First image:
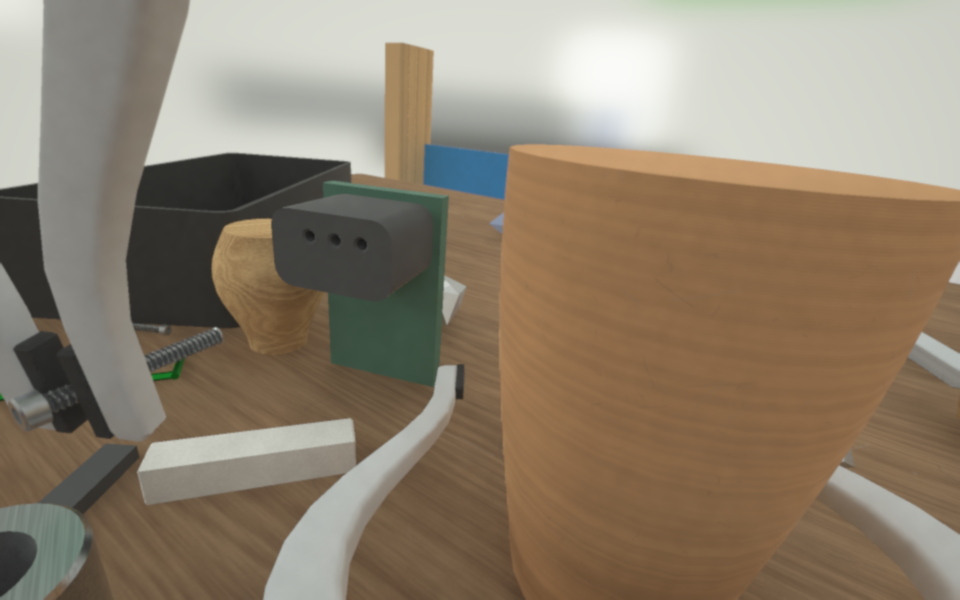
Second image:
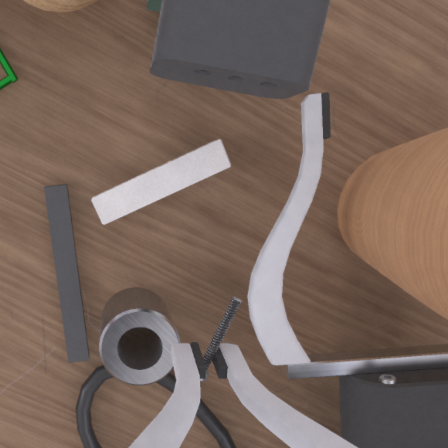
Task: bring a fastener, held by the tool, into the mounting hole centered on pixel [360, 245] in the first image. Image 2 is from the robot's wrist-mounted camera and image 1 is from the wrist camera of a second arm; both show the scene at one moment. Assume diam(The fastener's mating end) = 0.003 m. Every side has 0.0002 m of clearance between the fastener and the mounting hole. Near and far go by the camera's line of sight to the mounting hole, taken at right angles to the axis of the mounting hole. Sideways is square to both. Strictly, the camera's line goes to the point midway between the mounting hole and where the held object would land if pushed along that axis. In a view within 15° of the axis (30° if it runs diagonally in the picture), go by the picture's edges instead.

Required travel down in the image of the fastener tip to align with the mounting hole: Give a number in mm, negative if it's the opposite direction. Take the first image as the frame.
-4.1
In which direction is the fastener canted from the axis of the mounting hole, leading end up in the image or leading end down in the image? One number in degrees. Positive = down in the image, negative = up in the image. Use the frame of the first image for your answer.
5
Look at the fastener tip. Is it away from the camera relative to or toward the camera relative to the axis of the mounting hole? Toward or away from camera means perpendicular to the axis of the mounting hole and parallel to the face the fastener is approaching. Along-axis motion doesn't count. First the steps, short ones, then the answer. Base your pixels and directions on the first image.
The first image: leading end at x=218, y=335, mounting hole at x=360, y=245
The second image: leading end at x=237, y=298, mounting hole at x=268, y=84
Let g be the gap along the axis, d the offset away from the first image's camera, and s the offset downward in the first image
s ≈ 4.1 mm
In the first image it looks 28.0 mm out along the axis: 0.55 g + 0.83 d - 0.02 s = 28.0
In the second image it looks 56.2 mm out along the axis: 0.98 g + 0.05 d + 0.2 s = 56.2
Solving: g = 56.7 mm, d = -3.7 mm
=> Toward
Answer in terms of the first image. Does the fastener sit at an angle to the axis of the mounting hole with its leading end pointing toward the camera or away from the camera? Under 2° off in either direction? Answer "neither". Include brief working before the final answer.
If it were straight, the fastener would be seen about 52° from end-on
It's seen about 64° from end-on
Its back end leans 64 - 52 = 12° away from the camera, so its leading end points toward the camera
=> Toward
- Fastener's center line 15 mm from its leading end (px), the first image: x=119, y=375
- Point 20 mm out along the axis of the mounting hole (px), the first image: x=319, y=263
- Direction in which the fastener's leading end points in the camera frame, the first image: [0.49, -0.31, 0.81]
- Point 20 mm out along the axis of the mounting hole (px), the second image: x=250, y=163
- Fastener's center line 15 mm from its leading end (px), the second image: x=214, y=344
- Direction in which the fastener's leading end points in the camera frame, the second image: [0.38, -0.90, -0.22]
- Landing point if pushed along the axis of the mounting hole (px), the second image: x=286, y=89
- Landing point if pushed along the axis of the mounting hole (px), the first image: x=377, y=252
